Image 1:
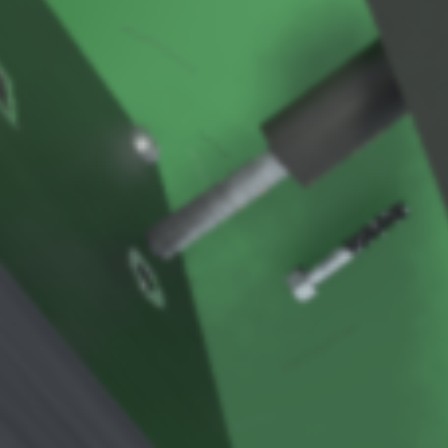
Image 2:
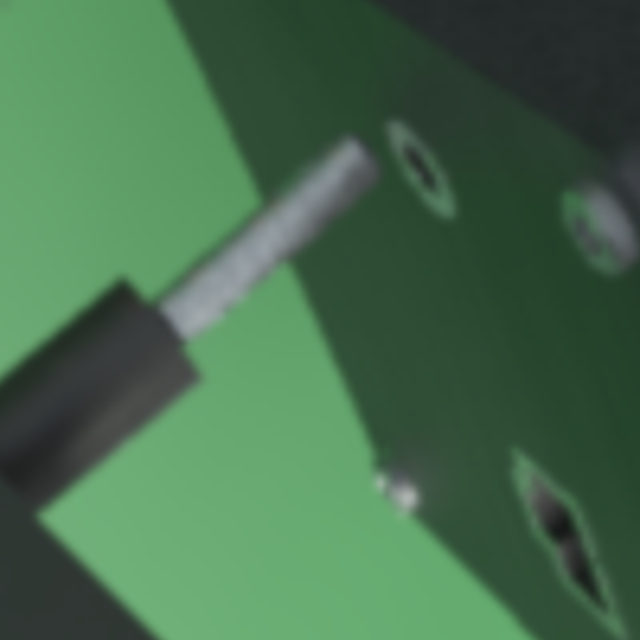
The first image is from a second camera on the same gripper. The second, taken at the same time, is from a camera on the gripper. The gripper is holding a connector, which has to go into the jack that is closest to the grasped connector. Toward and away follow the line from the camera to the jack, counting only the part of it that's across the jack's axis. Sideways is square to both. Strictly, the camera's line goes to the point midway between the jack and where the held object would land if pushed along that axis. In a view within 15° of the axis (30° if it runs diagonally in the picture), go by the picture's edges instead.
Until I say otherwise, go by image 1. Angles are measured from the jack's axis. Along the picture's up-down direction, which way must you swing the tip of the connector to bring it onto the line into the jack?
Upward
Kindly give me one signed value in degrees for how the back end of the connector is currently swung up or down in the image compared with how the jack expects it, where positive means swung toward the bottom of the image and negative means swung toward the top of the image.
-5.8°
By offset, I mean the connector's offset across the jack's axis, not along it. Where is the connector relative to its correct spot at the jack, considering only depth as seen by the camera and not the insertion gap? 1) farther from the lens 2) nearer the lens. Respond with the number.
1
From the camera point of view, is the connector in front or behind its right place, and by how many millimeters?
Behind, 4.2 mm
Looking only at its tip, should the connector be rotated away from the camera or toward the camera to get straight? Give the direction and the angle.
Toward the camera, 4.7°
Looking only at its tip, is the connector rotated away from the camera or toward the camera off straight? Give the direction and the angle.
Away from the camera, 4.7°
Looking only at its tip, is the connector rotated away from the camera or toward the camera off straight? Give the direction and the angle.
Away from the camera, 4.7°
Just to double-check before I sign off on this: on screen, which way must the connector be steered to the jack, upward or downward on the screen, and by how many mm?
Downward, 2.7 mm
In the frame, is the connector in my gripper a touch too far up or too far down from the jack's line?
up
